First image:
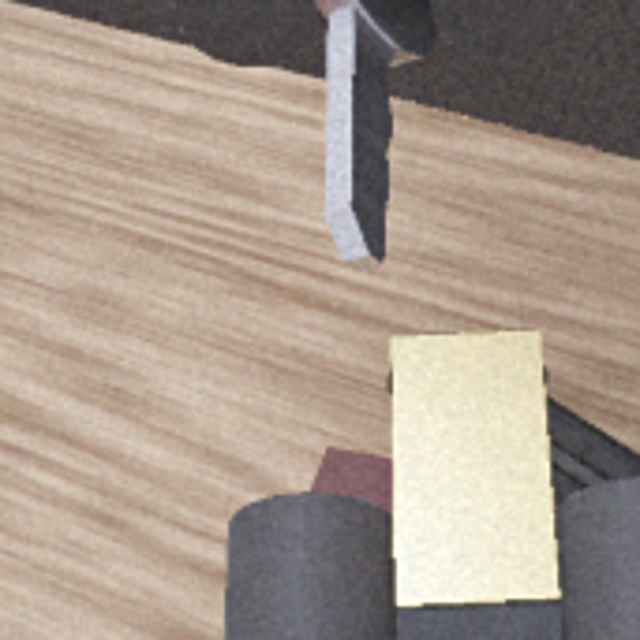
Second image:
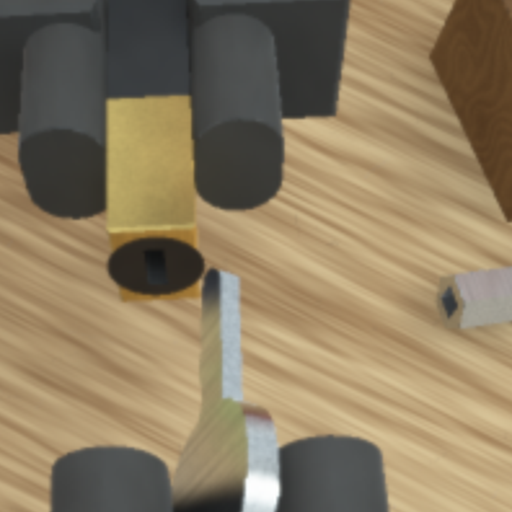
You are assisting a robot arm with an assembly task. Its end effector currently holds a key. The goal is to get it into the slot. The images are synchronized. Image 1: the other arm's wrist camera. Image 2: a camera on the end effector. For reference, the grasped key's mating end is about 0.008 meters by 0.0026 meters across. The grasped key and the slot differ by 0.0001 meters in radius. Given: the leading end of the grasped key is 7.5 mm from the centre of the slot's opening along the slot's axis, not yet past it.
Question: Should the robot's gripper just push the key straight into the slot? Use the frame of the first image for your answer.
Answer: No. Swing the key's back end 7 deg away from the camera, pivoting on its tip. Turn it 27 deg counterclockwise, as seen from its back end. Shift the key 8.6 mm right and 7.5 mm away from the camera. Then slide it straight in.
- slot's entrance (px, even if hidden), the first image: (467, 382)
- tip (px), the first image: (363, 263)
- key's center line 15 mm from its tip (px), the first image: (365, 111)
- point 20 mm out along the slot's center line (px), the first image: (459, 197)
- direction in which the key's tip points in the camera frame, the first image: [0.01, 0.95, -0.32]
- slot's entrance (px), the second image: (156, 267)
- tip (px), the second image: (215, 275)
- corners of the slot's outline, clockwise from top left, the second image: (143, 250), (163, 248), (167, 283), (148, 284)
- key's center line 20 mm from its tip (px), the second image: (217, 400)
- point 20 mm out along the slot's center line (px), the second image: (158, 390)
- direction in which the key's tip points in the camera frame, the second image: [0.00, -0.85, 0.53]
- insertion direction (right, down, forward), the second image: [-0.04, -0.90, 0.43]
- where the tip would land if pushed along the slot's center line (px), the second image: (212, 229)
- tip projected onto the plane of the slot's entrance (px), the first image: (364, 339)
